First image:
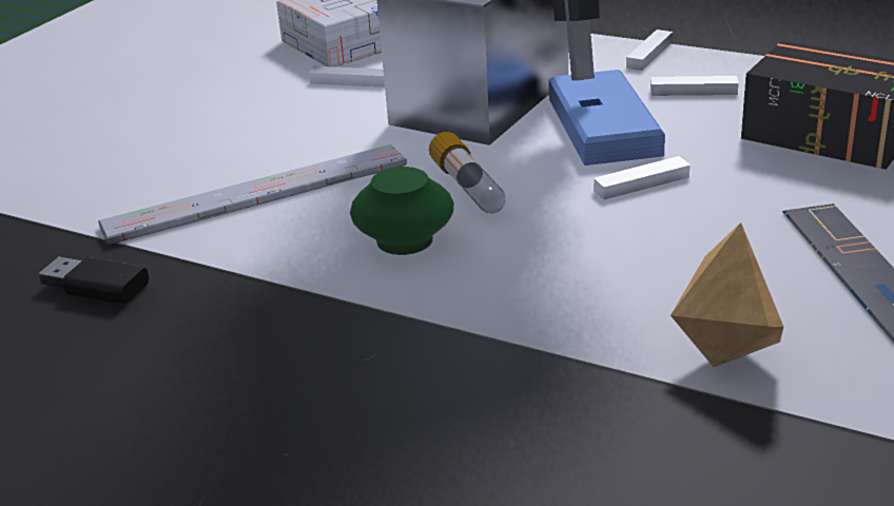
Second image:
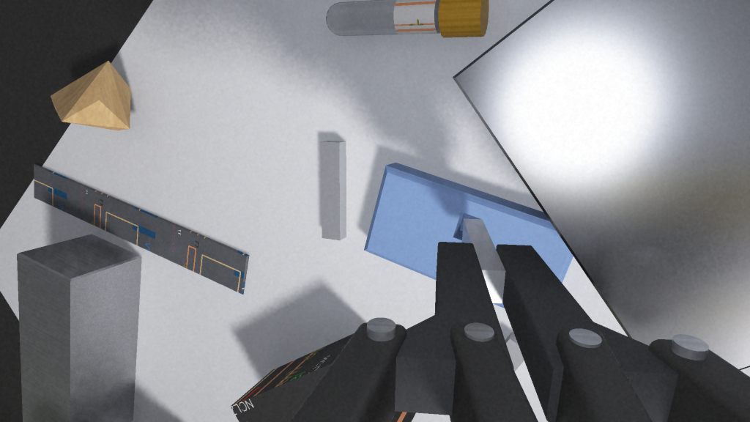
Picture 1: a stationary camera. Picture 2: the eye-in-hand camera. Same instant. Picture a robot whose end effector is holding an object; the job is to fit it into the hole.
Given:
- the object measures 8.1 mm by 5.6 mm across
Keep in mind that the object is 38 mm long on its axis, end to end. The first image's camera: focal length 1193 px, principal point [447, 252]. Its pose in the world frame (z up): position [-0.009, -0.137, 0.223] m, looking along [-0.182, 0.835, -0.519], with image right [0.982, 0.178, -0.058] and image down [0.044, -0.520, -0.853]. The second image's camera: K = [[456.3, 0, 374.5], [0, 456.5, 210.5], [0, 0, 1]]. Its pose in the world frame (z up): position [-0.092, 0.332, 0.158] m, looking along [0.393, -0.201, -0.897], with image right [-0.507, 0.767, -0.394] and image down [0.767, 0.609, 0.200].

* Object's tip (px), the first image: [582, 79]
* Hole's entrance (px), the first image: [590, 102]
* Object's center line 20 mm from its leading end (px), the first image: [578, 31]
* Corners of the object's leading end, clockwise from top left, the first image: [571, 80], [588, 77], [594, 78], [577, 80]
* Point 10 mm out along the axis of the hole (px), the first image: [590, 80]
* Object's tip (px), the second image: [472, 231]
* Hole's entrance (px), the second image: [466, 228]
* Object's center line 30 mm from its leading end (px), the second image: [486, 272]
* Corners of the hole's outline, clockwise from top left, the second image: [461, 211], [480, 218], [472, 244], [452, 237]
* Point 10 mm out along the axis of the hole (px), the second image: [459, 235]
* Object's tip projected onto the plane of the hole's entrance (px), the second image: [478, 224]
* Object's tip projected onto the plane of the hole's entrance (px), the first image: [582, 100]

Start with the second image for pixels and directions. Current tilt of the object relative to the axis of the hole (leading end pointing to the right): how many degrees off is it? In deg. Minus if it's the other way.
-18.1

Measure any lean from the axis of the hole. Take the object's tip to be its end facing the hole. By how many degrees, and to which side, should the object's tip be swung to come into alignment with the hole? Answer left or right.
18.1 degrees, right

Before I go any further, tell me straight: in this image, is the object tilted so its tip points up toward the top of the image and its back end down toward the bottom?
Yes

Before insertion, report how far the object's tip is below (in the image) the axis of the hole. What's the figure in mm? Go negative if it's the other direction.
-1.7

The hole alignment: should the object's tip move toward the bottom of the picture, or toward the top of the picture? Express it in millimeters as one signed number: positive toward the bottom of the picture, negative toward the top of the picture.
1.7

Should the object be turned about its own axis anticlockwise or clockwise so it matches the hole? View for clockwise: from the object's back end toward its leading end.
Clockwise

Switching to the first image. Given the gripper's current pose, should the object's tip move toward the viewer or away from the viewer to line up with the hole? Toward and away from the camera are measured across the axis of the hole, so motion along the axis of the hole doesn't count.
Toward

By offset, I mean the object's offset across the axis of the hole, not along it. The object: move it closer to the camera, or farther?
Closer

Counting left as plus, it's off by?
3.2 mm

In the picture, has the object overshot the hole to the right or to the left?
It has overshot to the left.
